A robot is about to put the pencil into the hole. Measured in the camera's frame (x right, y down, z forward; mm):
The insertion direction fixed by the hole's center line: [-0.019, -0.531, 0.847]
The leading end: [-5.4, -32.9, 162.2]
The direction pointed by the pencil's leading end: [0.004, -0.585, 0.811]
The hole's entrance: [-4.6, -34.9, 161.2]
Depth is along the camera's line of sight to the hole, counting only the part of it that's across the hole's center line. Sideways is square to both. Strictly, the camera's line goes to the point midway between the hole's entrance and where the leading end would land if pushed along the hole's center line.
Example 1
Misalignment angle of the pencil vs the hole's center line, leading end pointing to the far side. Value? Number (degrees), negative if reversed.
-4
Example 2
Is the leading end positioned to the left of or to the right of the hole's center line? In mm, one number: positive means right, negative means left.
-1
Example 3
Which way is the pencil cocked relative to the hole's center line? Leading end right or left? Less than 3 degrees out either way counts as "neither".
neither
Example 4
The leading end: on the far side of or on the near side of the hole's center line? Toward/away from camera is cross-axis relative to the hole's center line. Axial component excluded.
Far side
